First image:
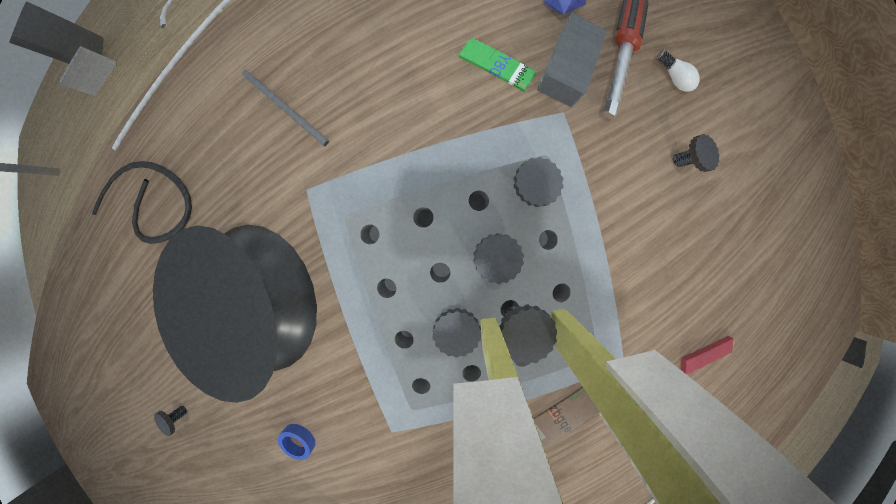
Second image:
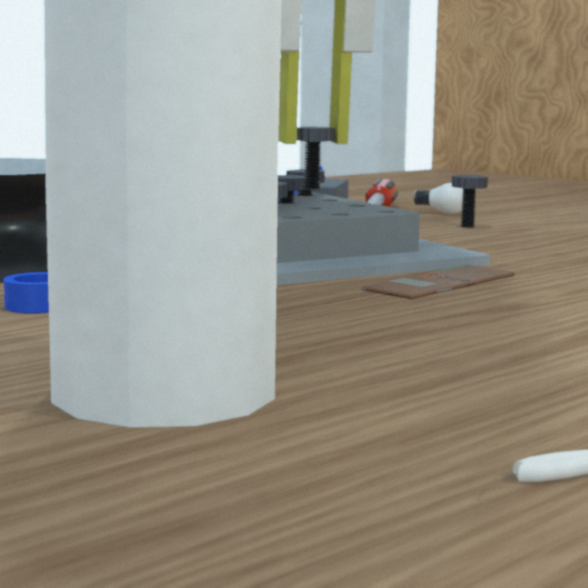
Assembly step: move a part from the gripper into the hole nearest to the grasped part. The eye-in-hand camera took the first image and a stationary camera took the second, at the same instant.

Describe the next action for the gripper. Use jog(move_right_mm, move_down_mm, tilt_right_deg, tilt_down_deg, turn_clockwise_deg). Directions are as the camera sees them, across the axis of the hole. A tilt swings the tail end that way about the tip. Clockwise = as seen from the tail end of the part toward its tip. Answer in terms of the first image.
jog(0.1, 0.0, 0, 0, 0)
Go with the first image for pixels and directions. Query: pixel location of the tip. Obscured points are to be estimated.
(513, 315)
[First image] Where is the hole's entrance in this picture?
(510, 309)
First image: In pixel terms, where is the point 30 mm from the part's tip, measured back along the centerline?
(526, 334)
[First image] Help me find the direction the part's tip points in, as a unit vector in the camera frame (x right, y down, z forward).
[0.02, -0.07, 1.00]
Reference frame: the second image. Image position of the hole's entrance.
(312, 208)
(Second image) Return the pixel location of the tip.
(312, 189)
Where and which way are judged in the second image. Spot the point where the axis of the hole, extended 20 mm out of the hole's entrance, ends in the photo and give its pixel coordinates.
(312, 172)
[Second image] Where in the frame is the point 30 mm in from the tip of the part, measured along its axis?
(313, 135)
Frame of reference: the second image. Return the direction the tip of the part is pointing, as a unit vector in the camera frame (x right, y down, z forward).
[-0.01, 0.98, 0.19]
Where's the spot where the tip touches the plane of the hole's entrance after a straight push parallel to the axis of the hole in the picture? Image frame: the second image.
(311, 208)
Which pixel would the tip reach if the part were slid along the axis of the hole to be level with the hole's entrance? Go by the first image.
(510, 309)
